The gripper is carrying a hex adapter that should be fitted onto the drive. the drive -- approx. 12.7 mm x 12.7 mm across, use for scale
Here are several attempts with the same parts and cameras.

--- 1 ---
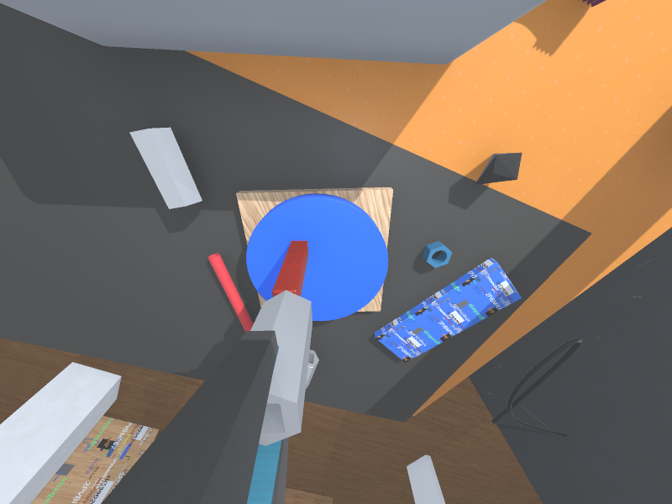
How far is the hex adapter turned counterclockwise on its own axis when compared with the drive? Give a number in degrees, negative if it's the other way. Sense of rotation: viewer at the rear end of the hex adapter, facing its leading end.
0
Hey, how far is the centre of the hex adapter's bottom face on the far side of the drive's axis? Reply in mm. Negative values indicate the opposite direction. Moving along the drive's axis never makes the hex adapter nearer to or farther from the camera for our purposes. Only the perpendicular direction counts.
-1.1
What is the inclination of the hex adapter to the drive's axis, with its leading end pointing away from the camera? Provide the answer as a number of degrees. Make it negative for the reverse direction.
+5
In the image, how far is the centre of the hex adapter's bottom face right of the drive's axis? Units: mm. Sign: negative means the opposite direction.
+3.1
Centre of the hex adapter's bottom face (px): [288, 312]

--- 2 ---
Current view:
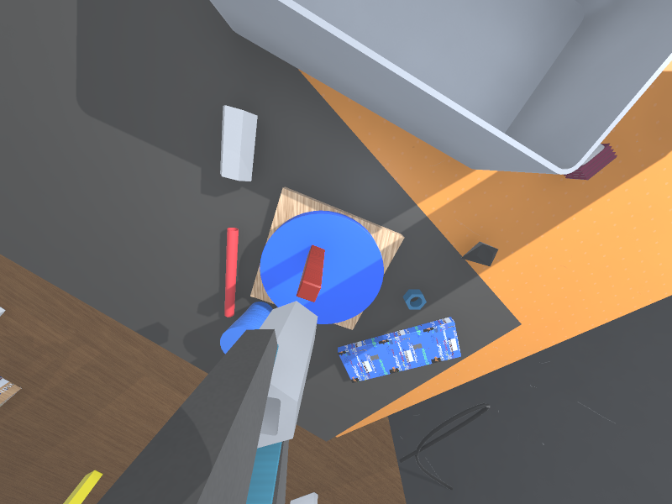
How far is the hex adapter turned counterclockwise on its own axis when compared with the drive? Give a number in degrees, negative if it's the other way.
+14
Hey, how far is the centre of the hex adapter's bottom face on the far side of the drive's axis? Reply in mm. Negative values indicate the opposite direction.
-0.3
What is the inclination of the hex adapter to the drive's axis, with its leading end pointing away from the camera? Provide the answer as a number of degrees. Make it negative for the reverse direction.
+10
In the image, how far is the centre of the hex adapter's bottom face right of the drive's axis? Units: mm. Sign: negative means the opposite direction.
-3.9
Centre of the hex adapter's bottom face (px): [293, 324]
